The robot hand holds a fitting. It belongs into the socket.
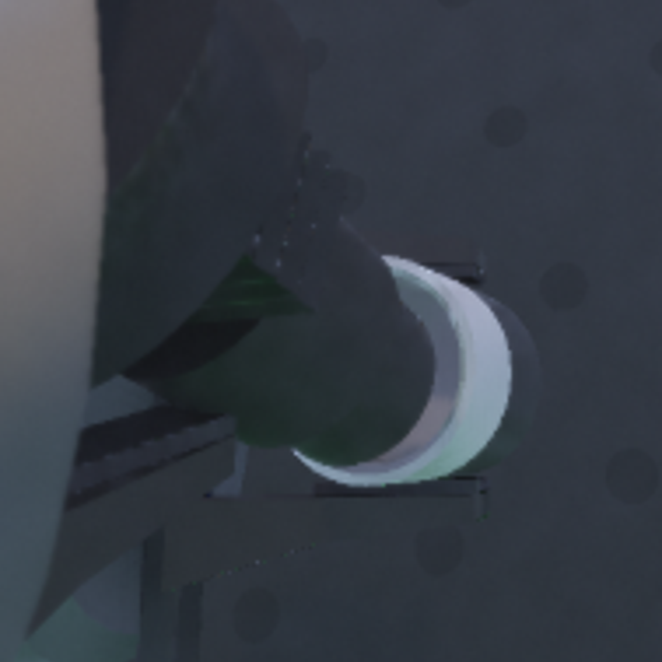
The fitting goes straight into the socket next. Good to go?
No. Swing the fitting's rear end 17° down in the image and 10° toward the camera, pivoting on its tip. Shift the fitting 2.2 mm up in the image and 1.1 mm away from the camera. Then guide it straight in.
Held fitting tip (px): (361, 384)
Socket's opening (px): (368, 367)
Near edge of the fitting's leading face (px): (432, 390)
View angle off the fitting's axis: 38°
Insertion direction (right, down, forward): [0.29, 0.24, 0.93]
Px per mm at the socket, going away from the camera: 7.2
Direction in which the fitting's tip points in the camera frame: [0.39, 0.53, 0.75]
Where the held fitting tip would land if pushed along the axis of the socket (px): (373, 385)
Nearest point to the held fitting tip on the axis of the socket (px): (356, 365)
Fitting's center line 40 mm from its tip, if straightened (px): (167, 359)
